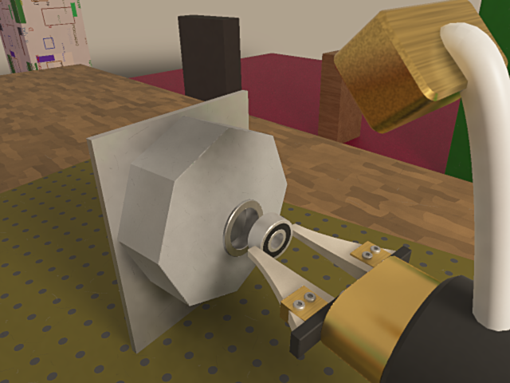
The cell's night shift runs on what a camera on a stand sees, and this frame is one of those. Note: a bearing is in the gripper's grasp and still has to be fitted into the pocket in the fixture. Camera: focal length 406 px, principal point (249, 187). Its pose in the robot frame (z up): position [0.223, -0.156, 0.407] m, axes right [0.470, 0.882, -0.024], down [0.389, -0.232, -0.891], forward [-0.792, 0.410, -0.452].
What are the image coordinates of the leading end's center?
(264, 232)
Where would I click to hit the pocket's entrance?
(245, 228)
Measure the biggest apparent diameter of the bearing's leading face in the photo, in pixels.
45 px
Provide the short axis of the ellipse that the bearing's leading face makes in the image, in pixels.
26 px
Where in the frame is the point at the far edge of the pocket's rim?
(255, 233)
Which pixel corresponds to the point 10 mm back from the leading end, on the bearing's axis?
(275, 240)
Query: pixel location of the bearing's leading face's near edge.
(252, 226)
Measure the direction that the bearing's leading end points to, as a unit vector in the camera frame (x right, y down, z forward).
[-0.66, -0.38, 0.65]
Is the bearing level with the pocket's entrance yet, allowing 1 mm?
No
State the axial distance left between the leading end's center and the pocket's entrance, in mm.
19 mm
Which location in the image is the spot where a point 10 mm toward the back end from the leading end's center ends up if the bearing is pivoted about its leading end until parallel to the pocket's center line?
(277, 238)
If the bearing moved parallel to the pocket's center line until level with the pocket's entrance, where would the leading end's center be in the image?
(242, 223)
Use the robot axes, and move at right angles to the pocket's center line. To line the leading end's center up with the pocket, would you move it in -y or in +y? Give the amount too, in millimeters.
+y, 3 mm
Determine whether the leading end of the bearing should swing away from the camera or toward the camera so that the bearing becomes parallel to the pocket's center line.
Toward
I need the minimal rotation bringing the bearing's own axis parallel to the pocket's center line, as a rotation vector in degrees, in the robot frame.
[1, -3, 9]
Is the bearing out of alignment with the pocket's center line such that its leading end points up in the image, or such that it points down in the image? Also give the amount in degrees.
Up, 9°
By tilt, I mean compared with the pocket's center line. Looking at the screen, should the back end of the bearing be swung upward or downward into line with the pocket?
upward
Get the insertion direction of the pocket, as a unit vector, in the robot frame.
[-0.92, -0.38, 0.00]
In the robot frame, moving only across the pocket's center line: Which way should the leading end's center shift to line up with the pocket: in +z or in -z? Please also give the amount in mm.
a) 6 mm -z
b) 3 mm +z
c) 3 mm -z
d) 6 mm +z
a
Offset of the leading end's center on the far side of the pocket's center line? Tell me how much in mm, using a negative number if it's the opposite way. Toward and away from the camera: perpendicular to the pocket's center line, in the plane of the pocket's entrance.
-6
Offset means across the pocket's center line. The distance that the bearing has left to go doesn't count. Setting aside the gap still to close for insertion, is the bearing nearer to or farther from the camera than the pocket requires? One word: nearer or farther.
nearer
